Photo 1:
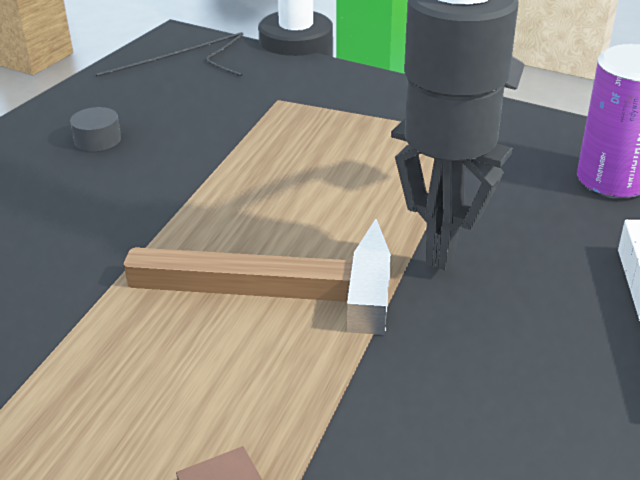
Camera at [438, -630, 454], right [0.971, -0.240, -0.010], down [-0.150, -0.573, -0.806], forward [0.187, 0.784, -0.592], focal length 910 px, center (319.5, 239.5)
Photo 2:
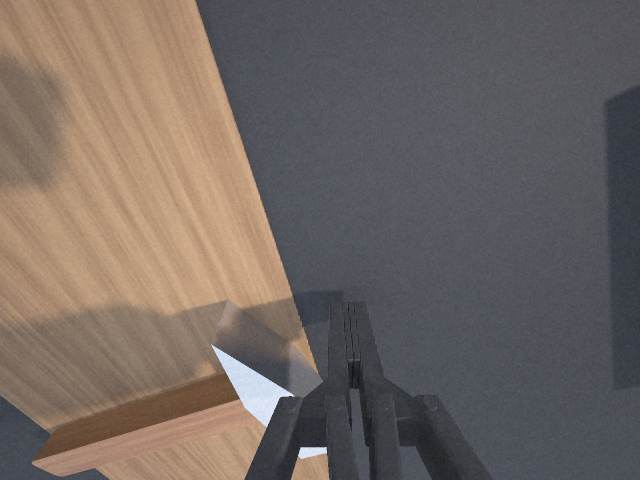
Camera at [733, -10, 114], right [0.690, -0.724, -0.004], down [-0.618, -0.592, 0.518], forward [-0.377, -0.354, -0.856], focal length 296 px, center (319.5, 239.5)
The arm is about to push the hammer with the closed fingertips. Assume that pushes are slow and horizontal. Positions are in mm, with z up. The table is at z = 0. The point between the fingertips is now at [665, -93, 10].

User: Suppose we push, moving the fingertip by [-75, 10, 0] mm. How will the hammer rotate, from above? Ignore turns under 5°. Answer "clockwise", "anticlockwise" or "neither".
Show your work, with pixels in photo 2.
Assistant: The push goes from [347, 315] to [240, 376].
In photo 2, it goes mostly left.
The center of mass is at [272, 396]. Projected to the push's height, it's at [273, 390].
The push's line passes above the center of mass.
Pushing left, above the center of mass, turns it counterclockwise.
Answer: anticlockwise

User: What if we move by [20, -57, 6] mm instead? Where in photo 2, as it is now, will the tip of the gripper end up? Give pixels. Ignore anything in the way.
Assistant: [454, 361]

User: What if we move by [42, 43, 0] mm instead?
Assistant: [348, 202]
